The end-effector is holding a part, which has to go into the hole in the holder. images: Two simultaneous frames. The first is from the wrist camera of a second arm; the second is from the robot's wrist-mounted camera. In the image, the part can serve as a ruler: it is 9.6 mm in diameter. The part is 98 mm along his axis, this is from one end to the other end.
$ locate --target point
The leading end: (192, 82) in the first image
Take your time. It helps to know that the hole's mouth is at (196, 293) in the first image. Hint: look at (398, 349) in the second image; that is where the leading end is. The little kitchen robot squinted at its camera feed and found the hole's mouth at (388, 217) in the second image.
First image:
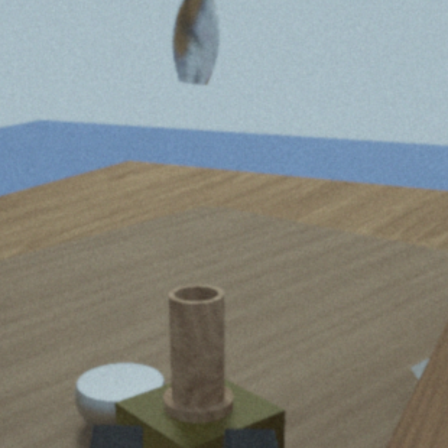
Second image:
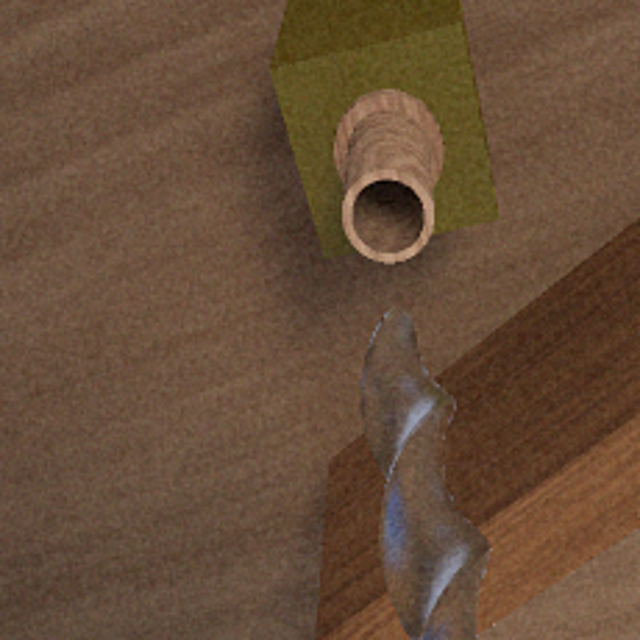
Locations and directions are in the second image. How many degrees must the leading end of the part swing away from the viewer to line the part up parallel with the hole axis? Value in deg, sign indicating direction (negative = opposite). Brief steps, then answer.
Leading end at (398, 349)
30 mm back along its center line: (427, 509)
If it were straight, that would be at (398, 501)
The difference has a component of 8.4 px away from the viewer
At about 9.55 px/mm, that's 8.4 / 9.55 = 0.9 mm
Its tail end leans asin(0.9 / 30) = 2° that way, so its leading end points toward the viewer
Final answer: +2

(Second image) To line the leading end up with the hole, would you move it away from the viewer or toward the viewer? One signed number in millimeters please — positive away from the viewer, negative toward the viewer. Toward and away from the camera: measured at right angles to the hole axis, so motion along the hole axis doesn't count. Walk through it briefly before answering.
The second image: leading end at (398, 349), hole at (388, 217)
The first image: leading end at (192, 82), hole at (196, 293)
Let g be the gap along the axis, d the offset away from the second image's camera, and s the offset to the right in the second image
s ≈ 1.3 mm
In the second image it looks 13.1 mm out along the axis: 0.35 g + 0.94 d - 0.01 s = 13.1
In the first image it looks 43.1 mm out along the axis: 0.94 g - 0.31 d + 0.13 s = 43.1
Solving: g = 44.8 mm, d = -2.7 mm
Final answer: +2.7
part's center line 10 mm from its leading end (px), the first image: (196, 30)
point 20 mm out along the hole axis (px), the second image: (387, 278)
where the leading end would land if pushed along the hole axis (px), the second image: (398, 198)
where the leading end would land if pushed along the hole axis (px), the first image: (197, 289)

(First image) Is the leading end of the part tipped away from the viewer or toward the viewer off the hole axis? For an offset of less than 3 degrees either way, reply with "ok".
ok
